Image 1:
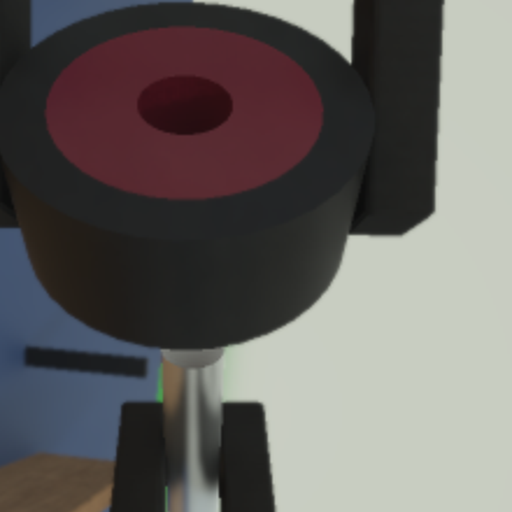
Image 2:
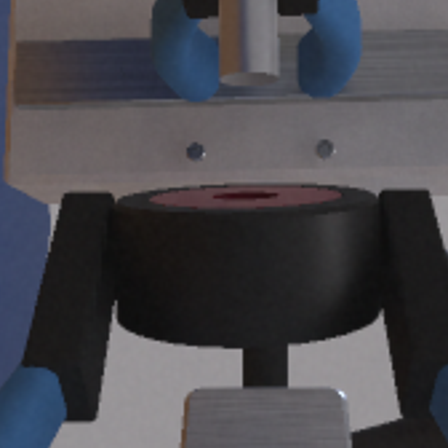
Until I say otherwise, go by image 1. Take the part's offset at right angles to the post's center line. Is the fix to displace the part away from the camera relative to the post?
No

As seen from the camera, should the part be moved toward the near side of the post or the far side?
near

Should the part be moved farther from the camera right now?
No

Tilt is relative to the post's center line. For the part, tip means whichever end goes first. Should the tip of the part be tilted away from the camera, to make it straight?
No

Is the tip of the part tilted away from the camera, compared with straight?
Yes

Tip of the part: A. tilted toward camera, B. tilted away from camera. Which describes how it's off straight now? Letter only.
B

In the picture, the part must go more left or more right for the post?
More right

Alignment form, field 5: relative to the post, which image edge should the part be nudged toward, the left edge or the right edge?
Right edge
